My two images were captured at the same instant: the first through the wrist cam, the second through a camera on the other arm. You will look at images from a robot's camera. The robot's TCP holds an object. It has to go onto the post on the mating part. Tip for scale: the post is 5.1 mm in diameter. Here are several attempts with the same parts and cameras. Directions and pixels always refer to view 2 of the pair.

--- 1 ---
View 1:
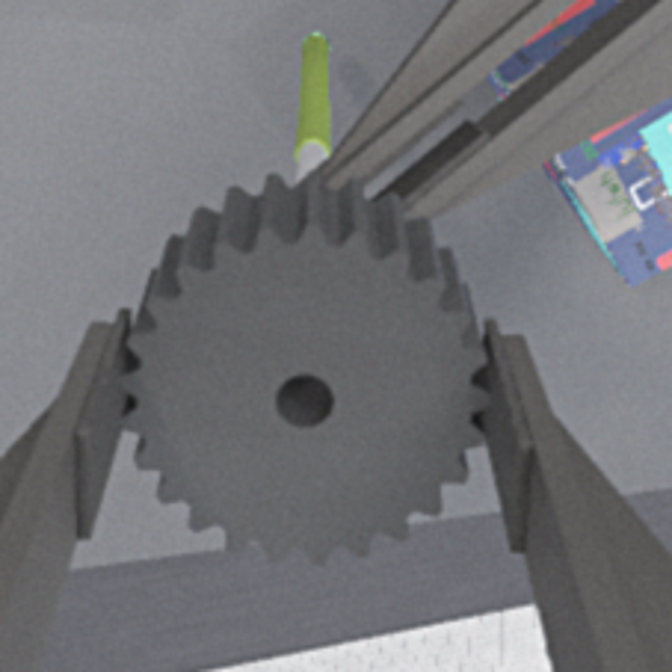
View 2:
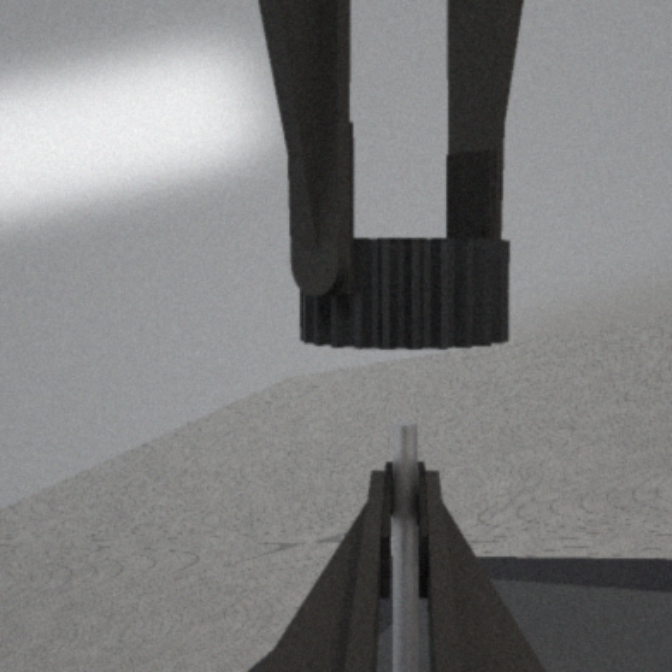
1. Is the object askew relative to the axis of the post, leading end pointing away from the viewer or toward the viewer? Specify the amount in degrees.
0°
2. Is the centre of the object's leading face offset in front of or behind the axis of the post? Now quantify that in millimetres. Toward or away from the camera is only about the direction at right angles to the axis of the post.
0.0 mm
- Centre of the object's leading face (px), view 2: x=404, y=339
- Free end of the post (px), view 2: x=405, y=422

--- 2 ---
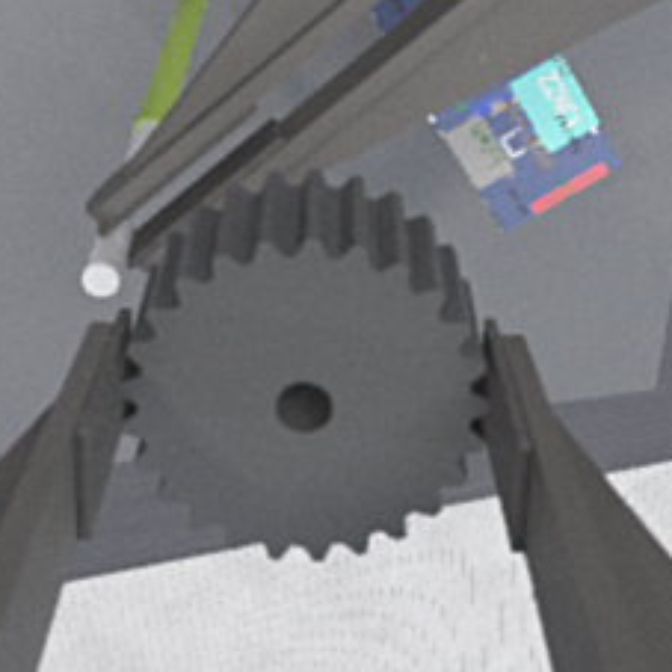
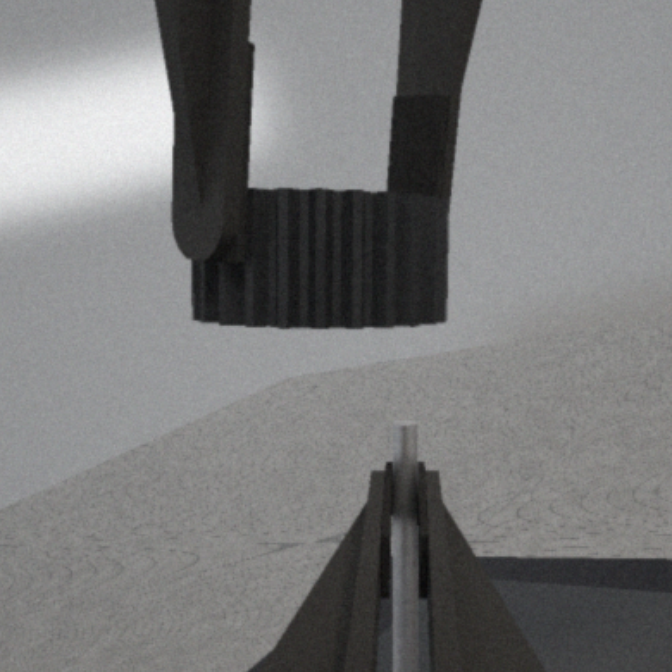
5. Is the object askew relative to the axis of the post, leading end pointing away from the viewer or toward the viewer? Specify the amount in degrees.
0°
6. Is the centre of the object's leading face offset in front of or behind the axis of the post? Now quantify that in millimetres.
In front, 26.7 mm
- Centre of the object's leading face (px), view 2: x=321, y=318
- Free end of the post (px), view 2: x=405, y=422

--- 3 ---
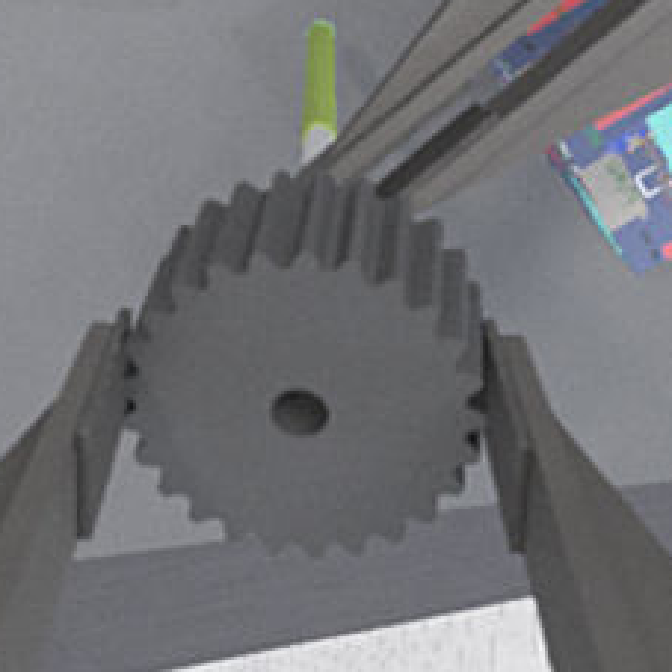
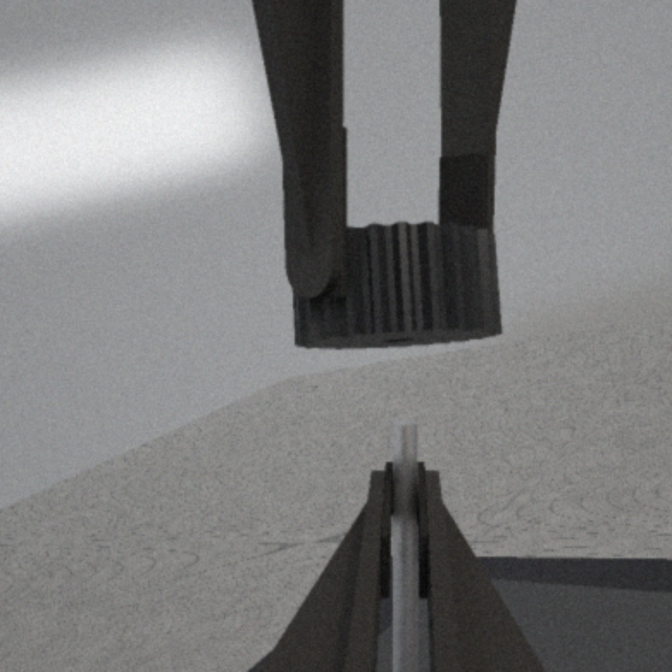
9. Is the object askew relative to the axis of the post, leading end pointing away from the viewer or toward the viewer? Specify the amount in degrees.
Toward, 10°
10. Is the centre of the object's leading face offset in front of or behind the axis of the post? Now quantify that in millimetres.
Behind, 0.7 mm
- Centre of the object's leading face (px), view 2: x=399, y=340
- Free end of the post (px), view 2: x=405, y=422

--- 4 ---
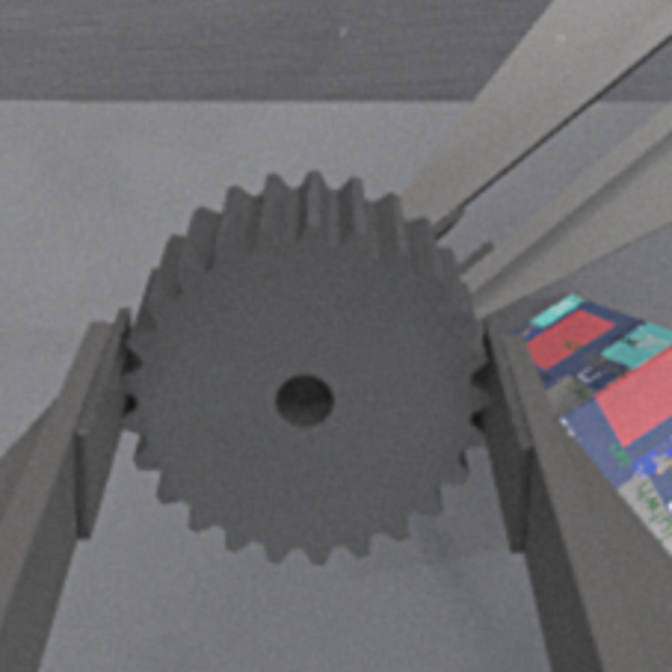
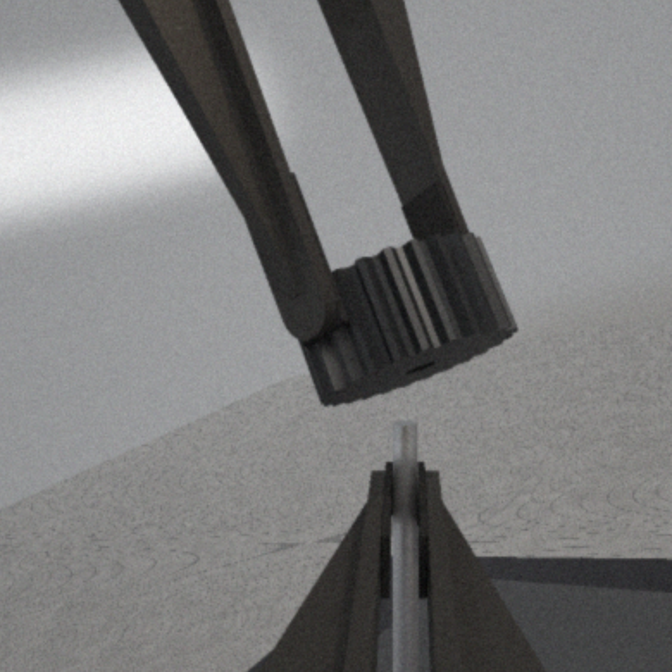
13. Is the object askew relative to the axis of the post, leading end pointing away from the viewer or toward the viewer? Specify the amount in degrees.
Toward, 16°
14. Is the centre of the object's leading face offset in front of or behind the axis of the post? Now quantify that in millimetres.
In front, 2.4 mm
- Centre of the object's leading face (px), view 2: x=420, y=368
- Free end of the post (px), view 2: x=405, y=422
